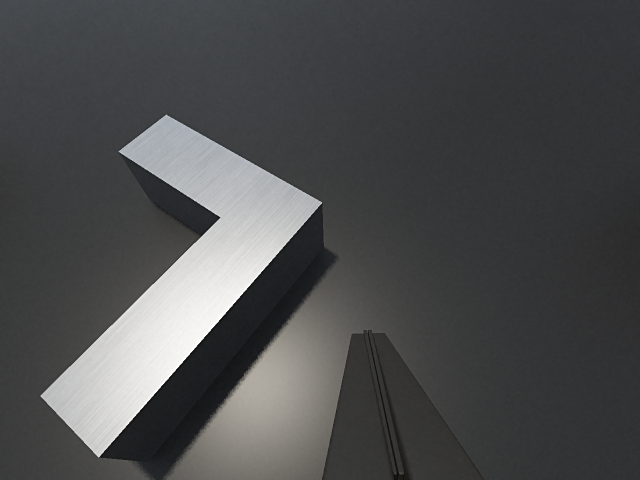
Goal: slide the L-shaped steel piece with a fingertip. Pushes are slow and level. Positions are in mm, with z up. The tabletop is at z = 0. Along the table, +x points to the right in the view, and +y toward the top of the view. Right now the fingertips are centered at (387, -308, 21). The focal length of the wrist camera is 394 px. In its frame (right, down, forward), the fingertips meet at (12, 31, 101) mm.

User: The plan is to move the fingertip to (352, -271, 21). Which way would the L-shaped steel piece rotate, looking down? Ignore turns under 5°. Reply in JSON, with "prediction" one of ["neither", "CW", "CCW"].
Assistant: {"prediction": "CCW"}
